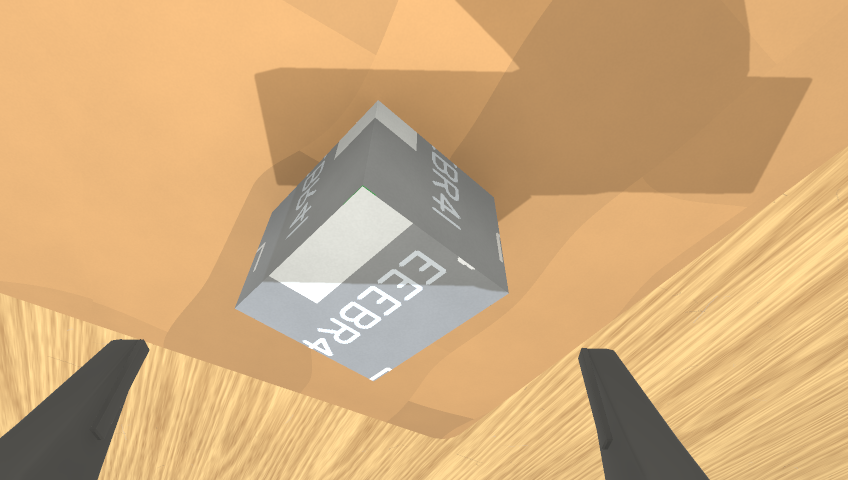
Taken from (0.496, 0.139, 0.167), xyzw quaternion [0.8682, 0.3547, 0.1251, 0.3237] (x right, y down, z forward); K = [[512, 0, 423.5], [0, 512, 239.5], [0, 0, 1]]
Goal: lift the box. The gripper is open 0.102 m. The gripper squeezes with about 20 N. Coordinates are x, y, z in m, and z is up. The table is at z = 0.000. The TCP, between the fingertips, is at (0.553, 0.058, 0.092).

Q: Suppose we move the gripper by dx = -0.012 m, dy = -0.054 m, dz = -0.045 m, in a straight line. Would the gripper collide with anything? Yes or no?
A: Yes
